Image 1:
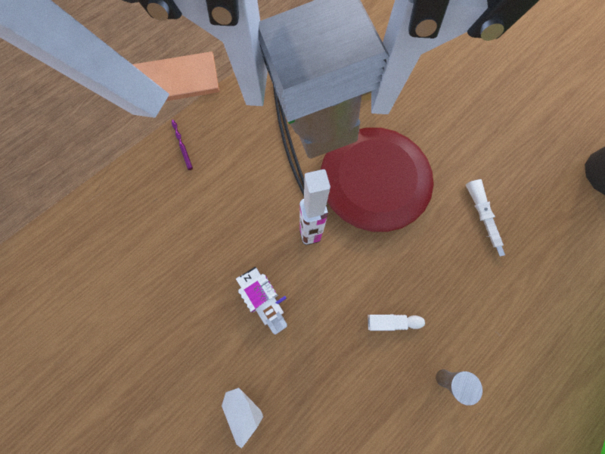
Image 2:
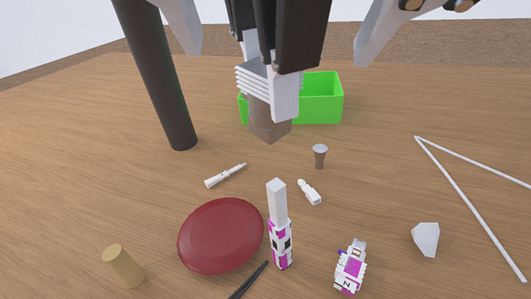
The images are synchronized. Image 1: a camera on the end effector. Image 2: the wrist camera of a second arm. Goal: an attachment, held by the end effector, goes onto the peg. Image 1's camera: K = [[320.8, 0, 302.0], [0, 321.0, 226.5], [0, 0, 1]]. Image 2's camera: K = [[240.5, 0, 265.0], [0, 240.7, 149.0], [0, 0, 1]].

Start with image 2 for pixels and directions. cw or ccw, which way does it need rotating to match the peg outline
cw
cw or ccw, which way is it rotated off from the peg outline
ccw
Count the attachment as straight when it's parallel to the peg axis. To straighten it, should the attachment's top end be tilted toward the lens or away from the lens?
Away from the lens, 5 degrees.
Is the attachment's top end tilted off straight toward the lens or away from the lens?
Toward the lens, 5 degrees.
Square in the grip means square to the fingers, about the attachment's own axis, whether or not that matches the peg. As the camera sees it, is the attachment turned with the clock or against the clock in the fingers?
against
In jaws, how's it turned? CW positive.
-24°
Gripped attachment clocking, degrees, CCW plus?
+24°
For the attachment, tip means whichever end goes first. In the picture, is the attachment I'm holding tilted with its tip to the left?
Yes
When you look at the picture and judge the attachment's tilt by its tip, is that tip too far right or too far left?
The tip is too far left.
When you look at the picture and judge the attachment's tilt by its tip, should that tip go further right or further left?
The tip should go further right.
